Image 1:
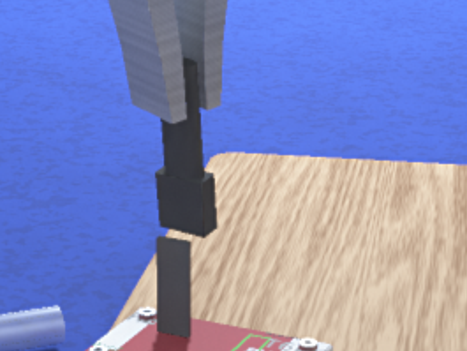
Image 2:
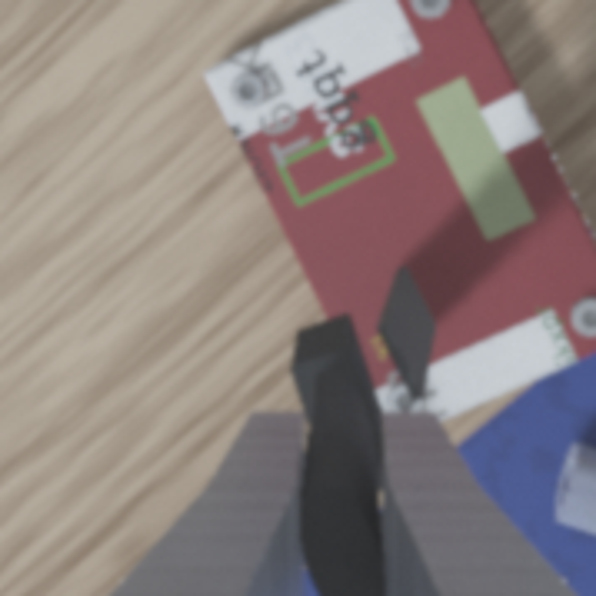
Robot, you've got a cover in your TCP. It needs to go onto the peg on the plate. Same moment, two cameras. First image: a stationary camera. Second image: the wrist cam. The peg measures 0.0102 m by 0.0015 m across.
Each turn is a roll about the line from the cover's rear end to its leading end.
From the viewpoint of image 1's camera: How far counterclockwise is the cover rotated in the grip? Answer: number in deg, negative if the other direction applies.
19

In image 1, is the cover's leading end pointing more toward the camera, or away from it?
Away
